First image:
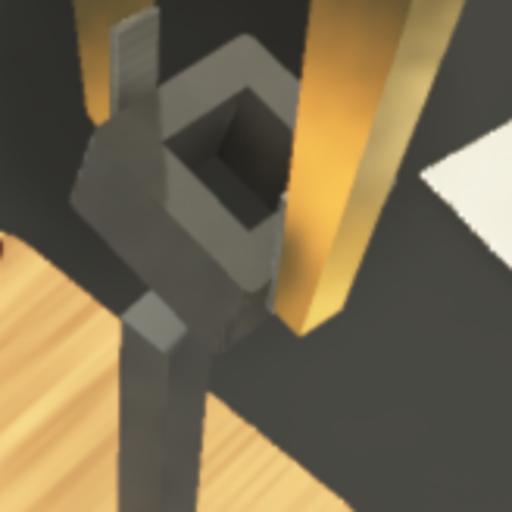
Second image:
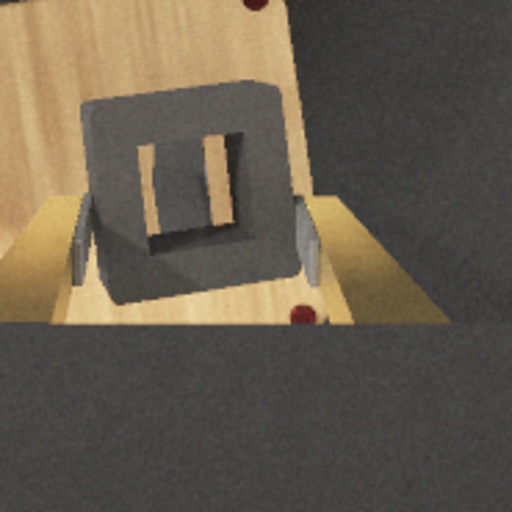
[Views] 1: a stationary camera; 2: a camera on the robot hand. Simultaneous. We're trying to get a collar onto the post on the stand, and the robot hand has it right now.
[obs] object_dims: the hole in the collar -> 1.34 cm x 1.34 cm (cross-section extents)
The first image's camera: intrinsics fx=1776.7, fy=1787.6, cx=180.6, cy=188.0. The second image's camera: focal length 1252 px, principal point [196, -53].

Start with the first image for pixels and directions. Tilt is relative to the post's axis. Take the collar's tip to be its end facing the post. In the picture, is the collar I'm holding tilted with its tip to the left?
Yes
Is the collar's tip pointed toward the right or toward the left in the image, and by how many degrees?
Toward the left, 13°
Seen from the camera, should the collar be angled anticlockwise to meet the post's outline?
Yes
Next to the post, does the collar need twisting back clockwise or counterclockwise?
counterclockwise
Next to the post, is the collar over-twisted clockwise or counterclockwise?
clockwise
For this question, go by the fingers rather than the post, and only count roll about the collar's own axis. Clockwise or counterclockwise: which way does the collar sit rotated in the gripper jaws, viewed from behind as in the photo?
Counterclockwise
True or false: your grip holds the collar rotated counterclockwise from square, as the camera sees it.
True
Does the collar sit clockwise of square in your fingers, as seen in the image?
No
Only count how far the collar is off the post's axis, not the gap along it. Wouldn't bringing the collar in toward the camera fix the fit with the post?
Yes
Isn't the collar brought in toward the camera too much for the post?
No
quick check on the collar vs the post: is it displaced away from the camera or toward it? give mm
away from the camera, 5.2 mm
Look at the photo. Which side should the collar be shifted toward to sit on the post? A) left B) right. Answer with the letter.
A
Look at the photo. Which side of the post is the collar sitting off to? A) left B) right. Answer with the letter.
B
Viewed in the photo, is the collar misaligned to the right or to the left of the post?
Right
